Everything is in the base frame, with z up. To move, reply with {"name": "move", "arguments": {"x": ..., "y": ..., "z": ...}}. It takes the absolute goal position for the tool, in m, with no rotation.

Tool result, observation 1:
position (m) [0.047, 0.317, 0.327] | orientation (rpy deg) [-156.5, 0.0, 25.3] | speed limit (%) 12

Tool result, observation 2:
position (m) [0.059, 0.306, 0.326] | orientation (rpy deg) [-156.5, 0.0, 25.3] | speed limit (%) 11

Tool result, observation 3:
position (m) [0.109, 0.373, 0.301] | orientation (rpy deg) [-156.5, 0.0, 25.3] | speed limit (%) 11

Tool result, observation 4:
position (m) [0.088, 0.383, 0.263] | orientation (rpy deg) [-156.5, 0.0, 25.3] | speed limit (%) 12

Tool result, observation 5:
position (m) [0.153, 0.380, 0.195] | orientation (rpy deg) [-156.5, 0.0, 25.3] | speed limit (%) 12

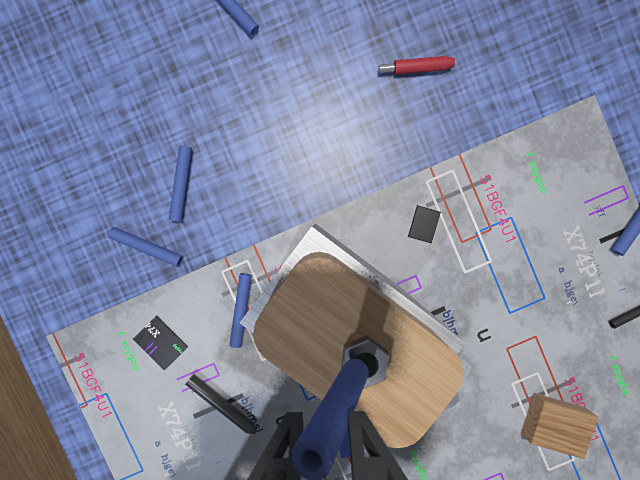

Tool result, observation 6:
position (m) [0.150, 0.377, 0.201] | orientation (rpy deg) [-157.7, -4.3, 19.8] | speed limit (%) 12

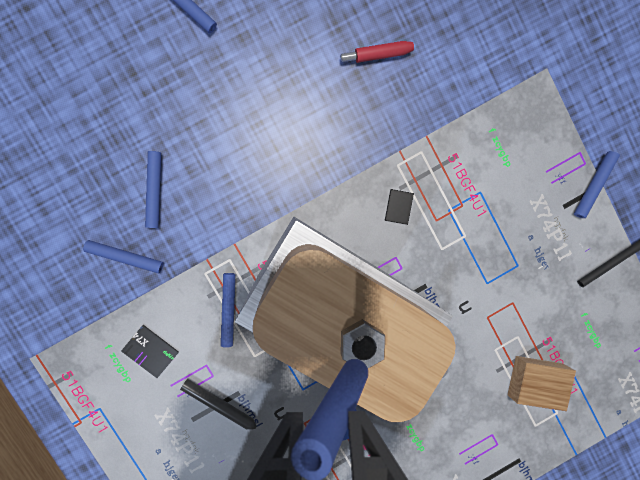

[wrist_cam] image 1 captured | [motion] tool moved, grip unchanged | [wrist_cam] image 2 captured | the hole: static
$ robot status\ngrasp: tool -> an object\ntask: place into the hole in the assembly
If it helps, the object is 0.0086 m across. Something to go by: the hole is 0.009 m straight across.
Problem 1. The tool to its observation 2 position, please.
{"name": "move", "arguments": {"x": 0.059, "y": 0.306, "z": 0.326}}
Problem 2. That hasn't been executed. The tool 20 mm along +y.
{"name": "move", "arguments": {"x": 0.150, "y": 0.397, "z": 0.201}}
